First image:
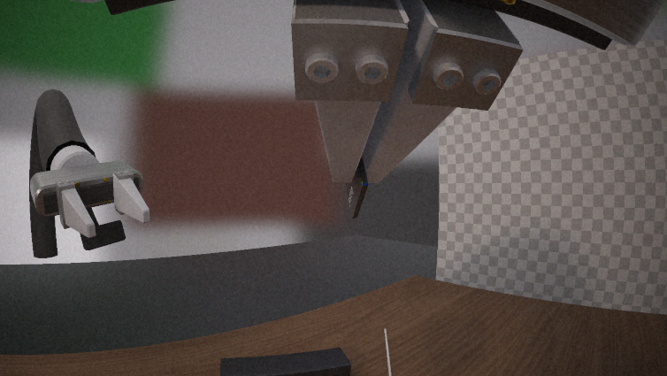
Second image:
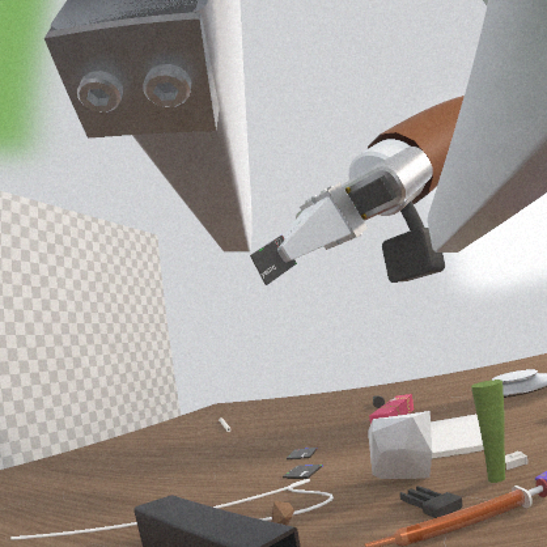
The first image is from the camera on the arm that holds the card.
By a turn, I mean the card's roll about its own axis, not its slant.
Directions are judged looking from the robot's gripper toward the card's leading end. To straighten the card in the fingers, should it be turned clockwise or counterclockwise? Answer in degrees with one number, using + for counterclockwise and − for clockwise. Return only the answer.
-7
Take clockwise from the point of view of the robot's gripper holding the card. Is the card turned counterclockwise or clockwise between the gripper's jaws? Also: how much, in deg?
7° counterclockwise
